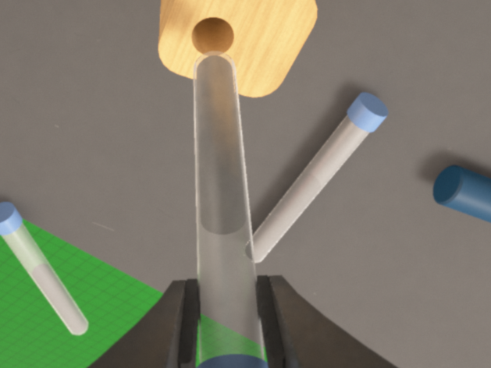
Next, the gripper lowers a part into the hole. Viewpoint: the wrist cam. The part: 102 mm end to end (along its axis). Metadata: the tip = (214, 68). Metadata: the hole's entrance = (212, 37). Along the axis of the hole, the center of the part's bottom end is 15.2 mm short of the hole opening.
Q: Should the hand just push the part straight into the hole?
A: Yes. It's lined up and straight, so slide it straight in.
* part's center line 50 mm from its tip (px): (222, 198)
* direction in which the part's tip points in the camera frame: [-0.02, -0.78, 0.62]
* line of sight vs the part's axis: 33°
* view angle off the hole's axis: 31°
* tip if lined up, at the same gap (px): (214, 67)
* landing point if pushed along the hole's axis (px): (212, 37)
